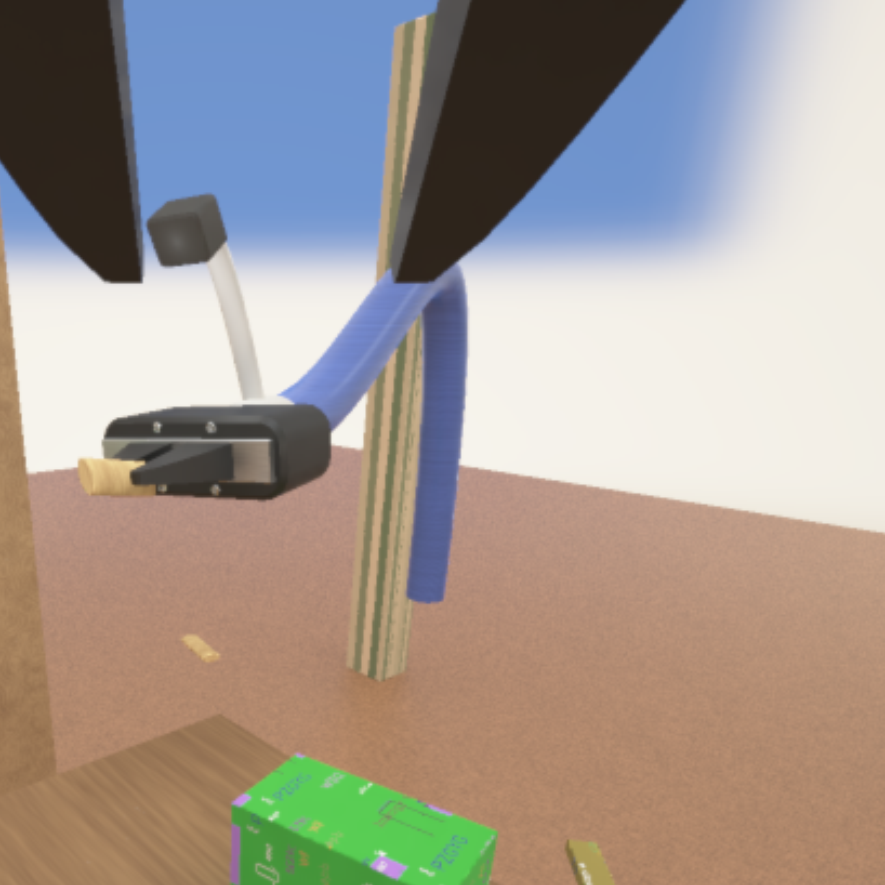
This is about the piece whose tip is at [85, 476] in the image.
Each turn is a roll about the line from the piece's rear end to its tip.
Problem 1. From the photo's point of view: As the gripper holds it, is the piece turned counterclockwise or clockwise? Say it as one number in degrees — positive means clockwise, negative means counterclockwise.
-21

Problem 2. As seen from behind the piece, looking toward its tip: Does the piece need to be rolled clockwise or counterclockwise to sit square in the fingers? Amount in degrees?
Counterclockwise, 21°

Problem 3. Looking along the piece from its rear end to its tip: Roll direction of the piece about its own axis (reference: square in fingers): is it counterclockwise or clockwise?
Clockwise
